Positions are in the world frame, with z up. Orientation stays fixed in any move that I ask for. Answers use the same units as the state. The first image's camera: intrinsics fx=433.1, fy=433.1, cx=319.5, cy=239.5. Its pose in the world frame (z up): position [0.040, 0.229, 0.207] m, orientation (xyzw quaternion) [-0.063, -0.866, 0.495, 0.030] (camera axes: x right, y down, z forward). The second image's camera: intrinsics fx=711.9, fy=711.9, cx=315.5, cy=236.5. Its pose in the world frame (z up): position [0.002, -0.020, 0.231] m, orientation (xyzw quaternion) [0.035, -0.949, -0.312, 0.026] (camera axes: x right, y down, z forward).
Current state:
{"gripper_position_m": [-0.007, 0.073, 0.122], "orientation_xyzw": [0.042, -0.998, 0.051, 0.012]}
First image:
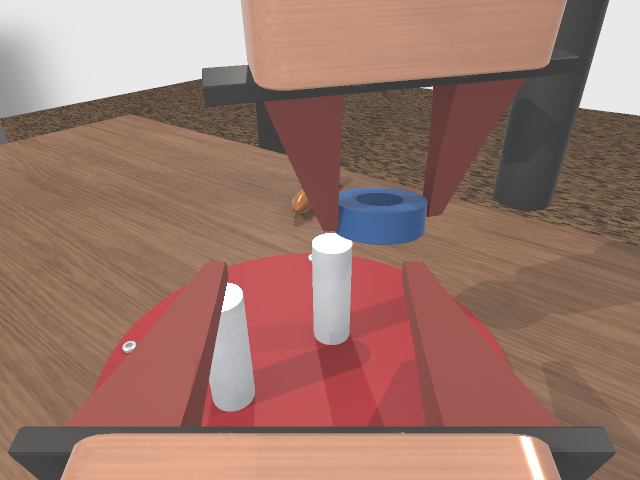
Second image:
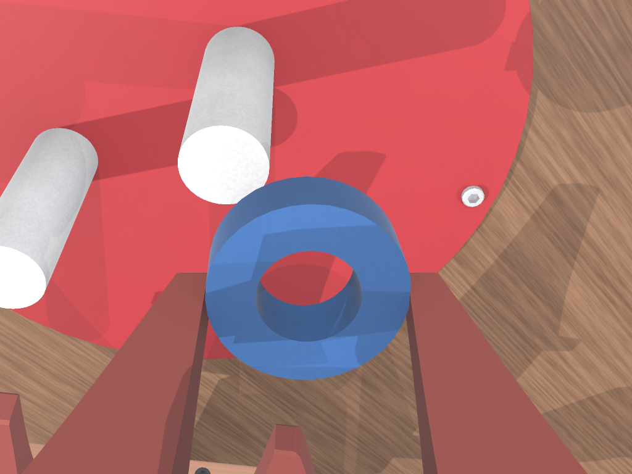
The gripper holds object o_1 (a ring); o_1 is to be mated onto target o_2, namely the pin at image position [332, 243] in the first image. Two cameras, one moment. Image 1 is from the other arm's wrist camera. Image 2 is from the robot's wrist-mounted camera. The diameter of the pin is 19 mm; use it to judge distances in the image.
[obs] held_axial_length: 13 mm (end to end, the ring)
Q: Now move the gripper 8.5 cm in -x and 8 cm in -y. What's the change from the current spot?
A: [-0.085, -0.080, 0.000]
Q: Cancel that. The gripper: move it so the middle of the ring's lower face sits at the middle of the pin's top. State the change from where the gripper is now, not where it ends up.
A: [0.018, -0.014, -0.014]
